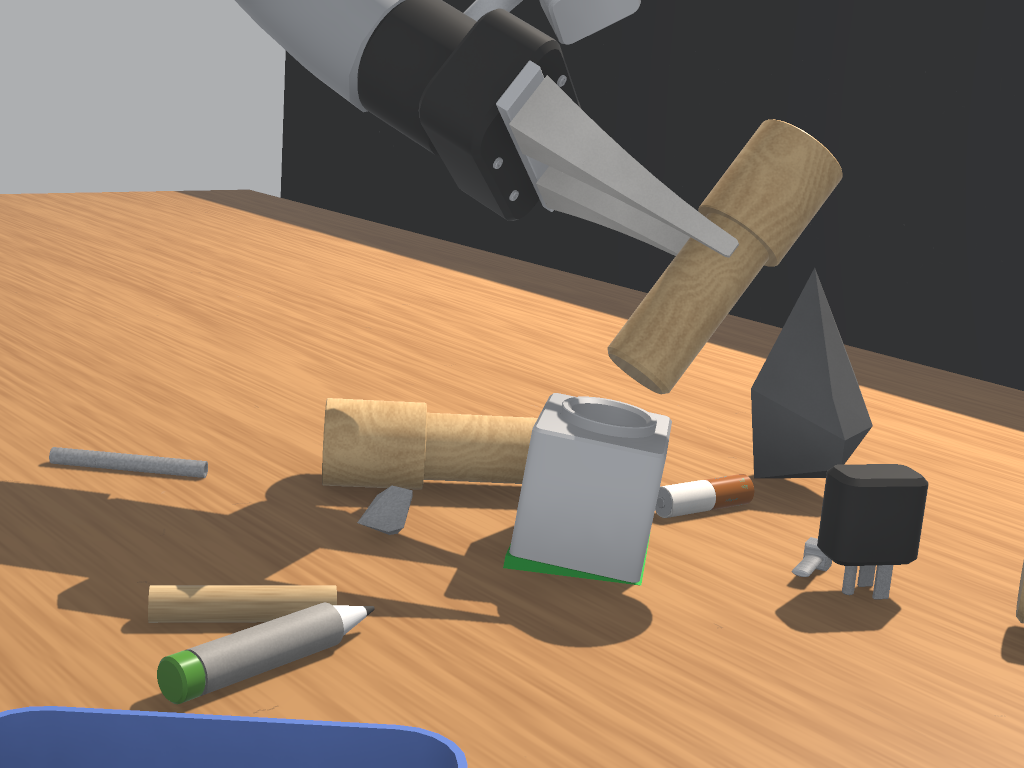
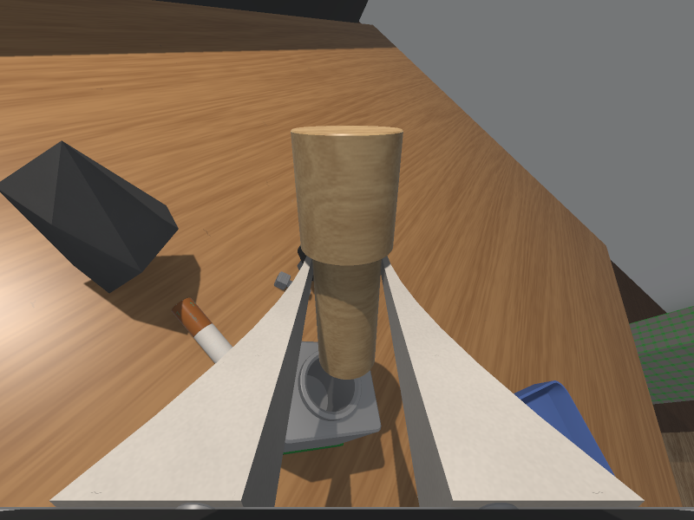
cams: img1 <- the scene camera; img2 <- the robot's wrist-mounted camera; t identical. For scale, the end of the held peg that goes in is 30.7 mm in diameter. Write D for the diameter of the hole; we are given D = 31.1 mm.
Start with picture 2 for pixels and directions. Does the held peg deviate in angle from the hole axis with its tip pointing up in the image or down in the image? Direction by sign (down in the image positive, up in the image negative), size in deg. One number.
33
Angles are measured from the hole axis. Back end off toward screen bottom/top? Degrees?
Toward screen top, 33°
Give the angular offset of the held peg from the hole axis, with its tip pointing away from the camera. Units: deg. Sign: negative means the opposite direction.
8
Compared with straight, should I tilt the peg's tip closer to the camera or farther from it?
Closer to the camera.
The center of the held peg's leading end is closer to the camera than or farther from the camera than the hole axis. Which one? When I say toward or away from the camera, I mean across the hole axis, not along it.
farther
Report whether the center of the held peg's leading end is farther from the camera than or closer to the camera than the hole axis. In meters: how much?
farther, 0.0046 m
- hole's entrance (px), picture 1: (609, 411)
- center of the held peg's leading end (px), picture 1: (635, 374)
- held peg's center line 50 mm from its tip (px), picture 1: (708, 276)
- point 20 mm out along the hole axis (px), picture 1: (619, 364)
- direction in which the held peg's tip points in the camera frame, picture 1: [-0.60, 0.79, -0.10]
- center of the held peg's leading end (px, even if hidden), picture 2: (347, 358)
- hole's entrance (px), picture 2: (332, 381)
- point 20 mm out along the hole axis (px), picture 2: (348, 370)
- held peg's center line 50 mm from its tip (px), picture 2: (347, 283)
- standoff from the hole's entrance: 0.0178 m
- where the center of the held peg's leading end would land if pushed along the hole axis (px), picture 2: (333, 368)
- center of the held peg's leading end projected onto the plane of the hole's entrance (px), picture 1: (626, 415)
